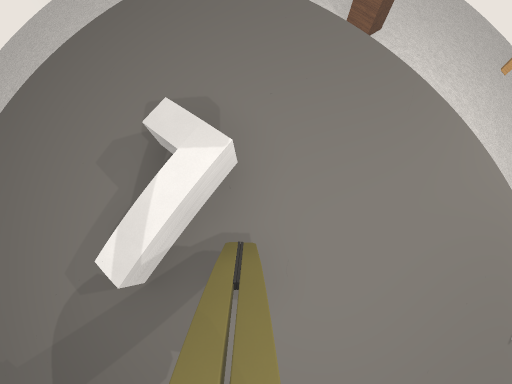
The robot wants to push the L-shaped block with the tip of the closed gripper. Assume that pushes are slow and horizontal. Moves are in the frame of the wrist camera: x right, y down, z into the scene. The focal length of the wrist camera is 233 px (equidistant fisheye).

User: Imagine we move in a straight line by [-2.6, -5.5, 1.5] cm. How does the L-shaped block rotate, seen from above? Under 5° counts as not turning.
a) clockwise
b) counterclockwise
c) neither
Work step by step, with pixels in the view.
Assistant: The push goes from [241, 245] to [202, 154].
In the view, it goes mostly up.
The center of mass is at [170, 188]. Projected to the push's height, it's at [174, 191].
The push's line passes right of the center of mass.
Pushing up, right of the center of mass, turns it counterclockwise.
Answer: b

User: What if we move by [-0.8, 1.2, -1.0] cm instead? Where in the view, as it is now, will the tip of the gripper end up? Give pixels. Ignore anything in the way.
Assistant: [226, 270]

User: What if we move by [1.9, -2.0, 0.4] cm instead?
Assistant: [274, 210]
